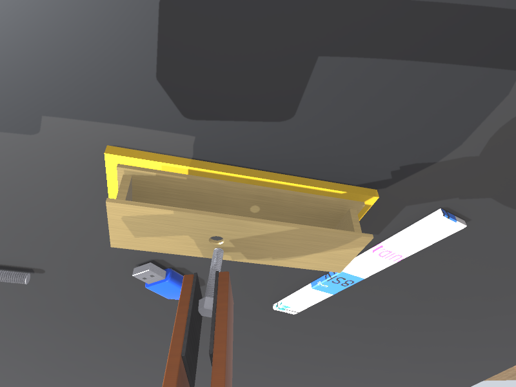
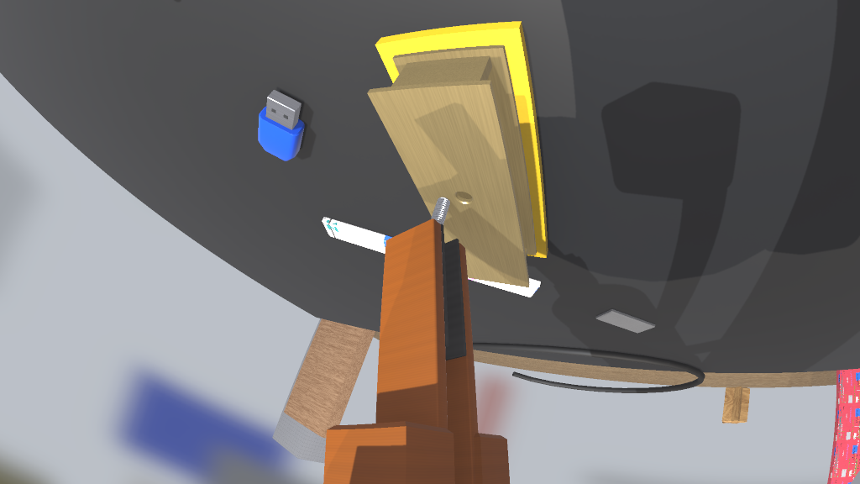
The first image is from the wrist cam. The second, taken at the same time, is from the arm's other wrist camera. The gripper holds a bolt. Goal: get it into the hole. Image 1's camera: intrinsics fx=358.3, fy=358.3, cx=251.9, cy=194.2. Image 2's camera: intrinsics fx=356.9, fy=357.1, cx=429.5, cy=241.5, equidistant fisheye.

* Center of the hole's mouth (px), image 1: (216, 240)
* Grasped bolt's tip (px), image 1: (218, 250)
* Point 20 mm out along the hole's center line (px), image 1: (213, 291)
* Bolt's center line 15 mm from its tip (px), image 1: (212, 285)
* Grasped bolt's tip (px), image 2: (443, 201)
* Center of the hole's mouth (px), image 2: (463, 197)
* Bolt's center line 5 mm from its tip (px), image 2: (439, 214)
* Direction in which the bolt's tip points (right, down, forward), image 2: [0.26, -0.79, 0.55]
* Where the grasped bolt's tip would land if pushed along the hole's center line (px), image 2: (444, 200)
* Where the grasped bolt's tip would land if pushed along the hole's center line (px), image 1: (218, 249)
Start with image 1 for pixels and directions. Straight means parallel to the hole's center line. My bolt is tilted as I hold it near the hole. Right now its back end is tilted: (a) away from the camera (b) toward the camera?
b
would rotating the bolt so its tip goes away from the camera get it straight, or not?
no
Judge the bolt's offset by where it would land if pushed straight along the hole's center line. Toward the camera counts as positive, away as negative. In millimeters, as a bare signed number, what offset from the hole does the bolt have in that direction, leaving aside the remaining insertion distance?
-6.8
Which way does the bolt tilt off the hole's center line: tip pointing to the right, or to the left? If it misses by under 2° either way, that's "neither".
Right
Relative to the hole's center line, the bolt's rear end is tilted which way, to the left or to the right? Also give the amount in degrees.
6° left
